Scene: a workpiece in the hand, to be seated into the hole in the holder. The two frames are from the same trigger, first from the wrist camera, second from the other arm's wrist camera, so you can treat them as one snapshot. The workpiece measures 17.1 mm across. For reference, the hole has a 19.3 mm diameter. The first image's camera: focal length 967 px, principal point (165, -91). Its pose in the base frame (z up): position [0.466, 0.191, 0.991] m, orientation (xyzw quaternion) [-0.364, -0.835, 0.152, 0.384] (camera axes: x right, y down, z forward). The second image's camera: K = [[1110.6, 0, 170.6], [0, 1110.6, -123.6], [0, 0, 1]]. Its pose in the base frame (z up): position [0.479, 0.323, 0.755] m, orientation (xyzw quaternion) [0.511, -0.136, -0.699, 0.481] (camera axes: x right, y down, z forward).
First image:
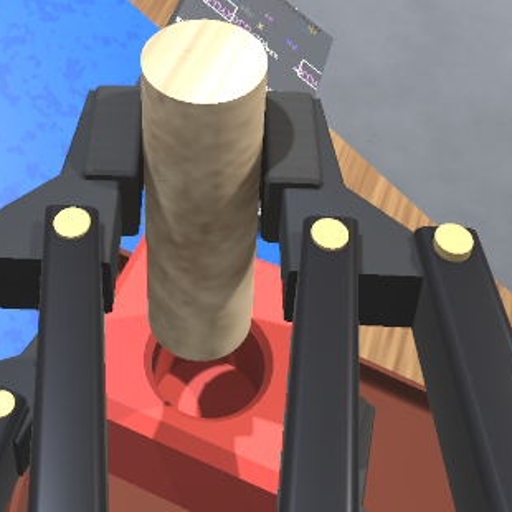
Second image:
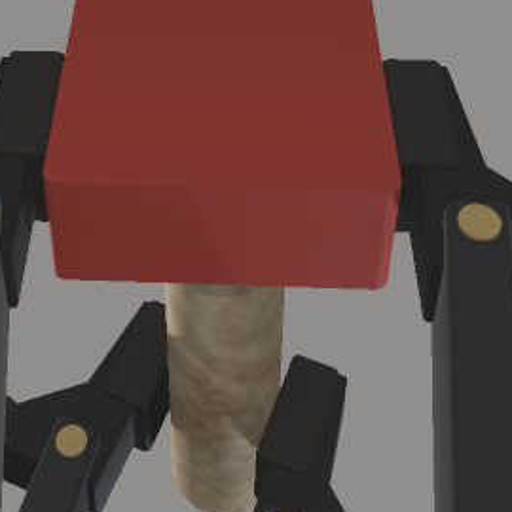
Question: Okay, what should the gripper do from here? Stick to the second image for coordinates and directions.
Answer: Move the workpiece 2 mm left. Then slide it straight in.
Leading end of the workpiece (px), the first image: (199, 313)
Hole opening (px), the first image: (208, 358)
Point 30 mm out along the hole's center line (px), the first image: (213, 241)
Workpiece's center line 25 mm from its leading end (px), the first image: (201, 209)
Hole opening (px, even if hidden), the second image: (209, 197)
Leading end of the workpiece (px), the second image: (224, 244)
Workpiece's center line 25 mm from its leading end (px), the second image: (224, 353)
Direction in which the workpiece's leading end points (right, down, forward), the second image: [-0.02, -0.84, -0.54]
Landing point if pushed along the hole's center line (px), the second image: (225, 193)
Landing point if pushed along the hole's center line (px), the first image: (198, 350)
